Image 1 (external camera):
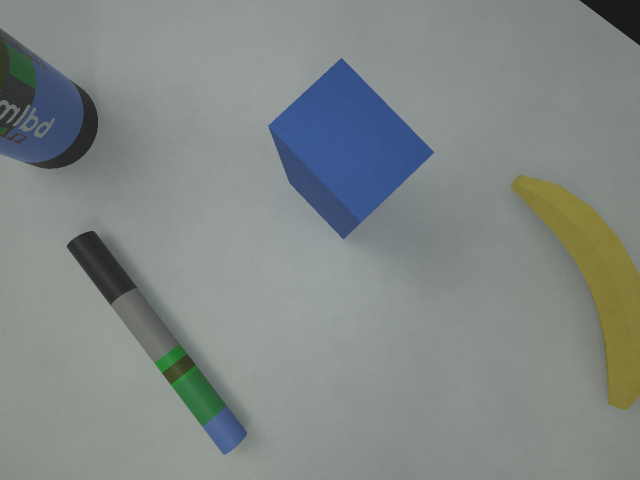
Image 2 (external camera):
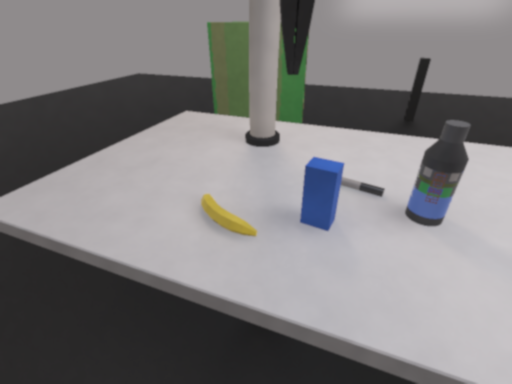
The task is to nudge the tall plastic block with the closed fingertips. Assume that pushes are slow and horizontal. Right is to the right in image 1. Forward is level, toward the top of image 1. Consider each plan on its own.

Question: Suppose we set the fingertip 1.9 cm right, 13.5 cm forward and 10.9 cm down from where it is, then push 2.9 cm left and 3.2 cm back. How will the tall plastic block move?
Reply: It starts to tip over.

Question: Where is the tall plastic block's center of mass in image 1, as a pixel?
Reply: (342, 171)

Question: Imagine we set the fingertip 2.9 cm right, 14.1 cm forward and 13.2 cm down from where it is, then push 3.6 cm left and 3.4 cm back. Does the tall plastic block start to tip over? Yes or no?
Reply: Yes
